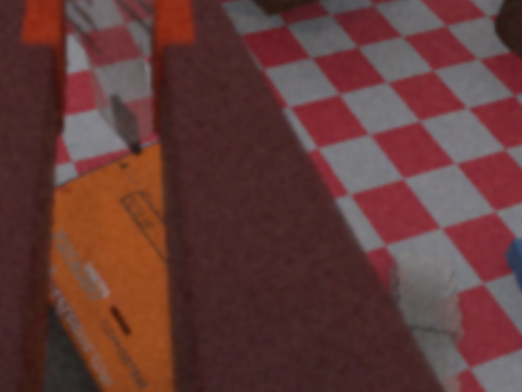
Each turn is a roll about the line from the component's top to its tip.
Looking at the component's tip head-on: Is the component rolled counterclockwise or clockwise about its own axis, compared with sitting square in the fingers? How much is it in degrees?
29 degrees clockwise
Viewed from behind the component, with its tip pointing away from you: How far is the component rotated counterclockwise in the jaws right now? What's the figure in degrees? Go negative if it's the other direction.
+29
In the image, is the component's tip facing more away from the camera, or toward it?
away
